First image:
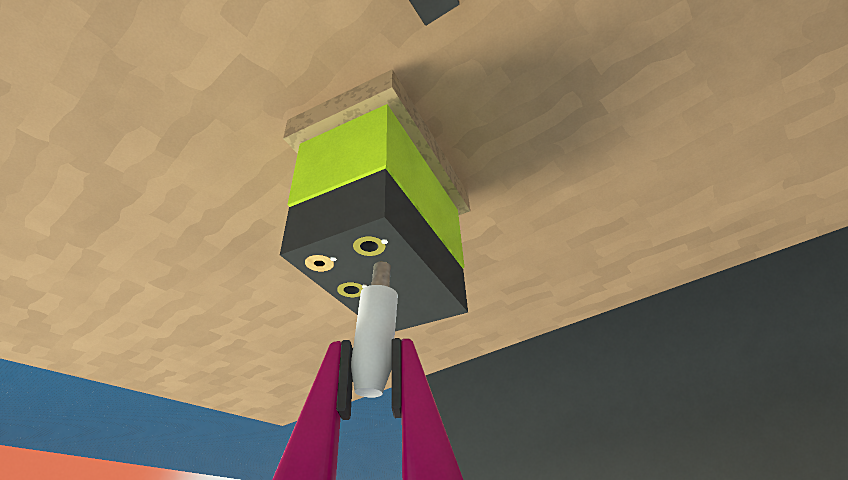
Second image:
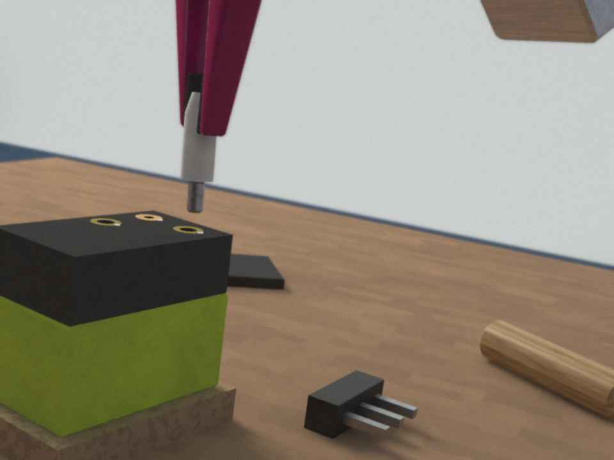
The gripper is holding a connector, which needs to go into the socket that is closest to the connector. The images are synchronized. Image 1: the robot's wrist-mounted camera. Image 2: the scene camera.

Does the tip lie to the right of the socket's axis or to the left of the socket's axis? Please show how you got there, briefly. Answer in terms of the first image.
Tip at [382, 264], socket at [369, 246]
Gap along the axis ≈ 7.3 mm
Pushed straight in, it lands at [383, 246]
Its miss has a component of 13.8 px to the right
Scale that way ≈ 3.07 px/mm
Offset = 13.8 / 3.07 = 4.5 mm
Answer: Right
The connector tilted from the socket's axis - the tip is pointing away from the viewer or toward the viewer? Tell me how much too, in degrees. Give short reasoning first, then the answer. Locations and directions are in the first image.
Tip at [382, 264]
30 mm back along its center line: [372, 354]
If it were straight, that would be at [380, 354]
The difference has a component of 0.6 px away from the viewer
At about 1.51 px/mm, that's 0.6 / 1.51 = 0.4 mm
Its back end leans asin(0.4 / 30) = 1° that way, so its tip points toward the viewer
Answer: Toward, 1°
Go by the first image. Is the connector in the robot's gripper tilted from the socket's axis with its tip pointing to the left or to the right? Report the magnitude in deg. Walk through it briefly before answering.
Tip at [382, 264]
30 mm back along its center line: [372, 354]
If it were straight, that would be at [380, 354]
The difference has a component of 8.1 px to the left
At about 3.64 px/mm, that's 8.1 / 3.64 = 2.2 mm
Its back end leans asin(2.2 / 30) = 4° that way, so its tip points to the right
Answer: Right, 4°
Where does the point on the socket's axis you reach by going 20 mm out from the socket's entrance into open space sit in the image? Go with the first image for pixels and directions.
[366, 299]
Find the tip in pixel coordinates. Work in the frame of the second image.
[194, 212]
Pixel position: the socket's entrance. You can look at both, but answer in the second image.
[188, 229]
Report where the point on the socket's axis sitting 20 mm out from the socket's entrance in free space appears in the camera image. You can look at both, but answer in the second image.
[194, 173]
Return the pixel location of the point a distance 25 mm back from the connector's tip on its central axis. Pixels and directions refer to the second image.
[199, 139]
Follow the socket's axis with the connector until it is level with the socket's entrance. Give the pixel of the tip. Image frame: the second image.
[192, 232]
